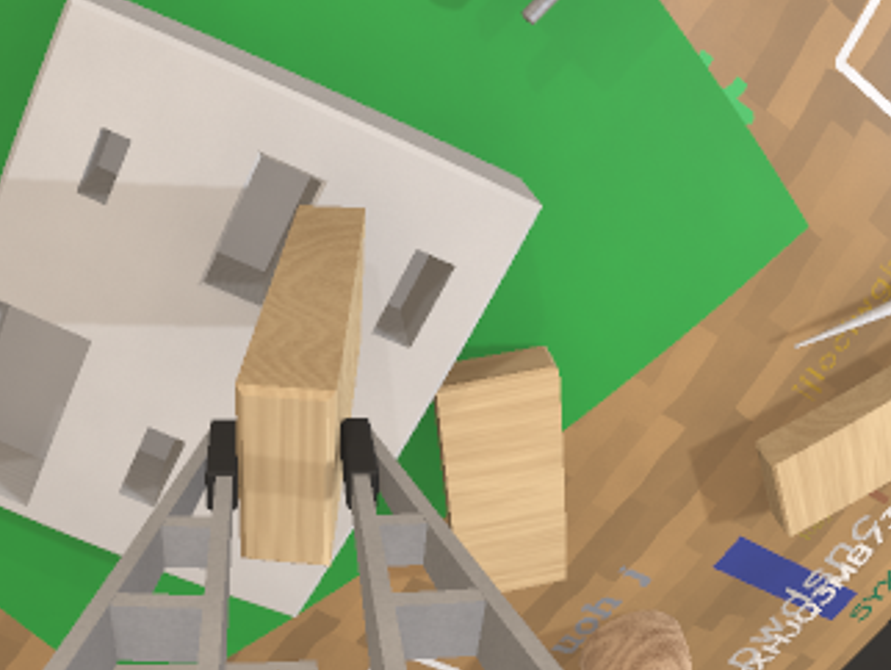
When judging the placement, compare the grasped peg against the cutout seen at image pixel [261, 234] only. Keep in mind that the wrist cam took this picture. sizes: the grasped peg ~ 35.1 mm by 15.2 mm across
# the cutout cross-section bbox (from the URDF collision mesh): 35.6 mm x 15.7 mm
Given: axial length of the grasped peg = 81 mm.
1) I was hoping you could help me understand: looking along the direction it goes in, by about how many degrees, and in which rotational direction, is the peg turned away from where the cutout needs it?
24.1° counterclockwise
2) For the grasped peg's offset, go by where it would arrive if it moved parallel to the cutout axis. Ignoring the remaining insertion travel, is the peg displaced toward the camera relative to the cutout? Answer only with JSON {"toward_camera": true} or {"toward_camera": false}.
{"toward_camera": false}
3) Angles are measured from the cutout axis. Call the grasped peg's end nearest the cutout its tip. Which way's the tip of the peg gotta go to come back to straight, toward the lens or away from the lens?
Away
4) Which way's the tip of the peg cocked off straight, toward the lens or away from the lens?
Toward
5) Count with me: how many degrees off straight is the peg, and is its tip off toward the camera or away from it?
2.2 degrees, toward the camera.
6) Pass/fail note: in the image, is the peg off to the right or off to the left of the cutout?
Off to the right
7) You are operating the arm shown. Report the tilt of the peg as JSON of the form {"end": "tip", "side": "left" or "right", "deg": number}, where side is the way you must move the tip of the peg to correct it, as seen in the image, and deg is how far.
{"end": "tip", "side": "left", "deg": 6.8}
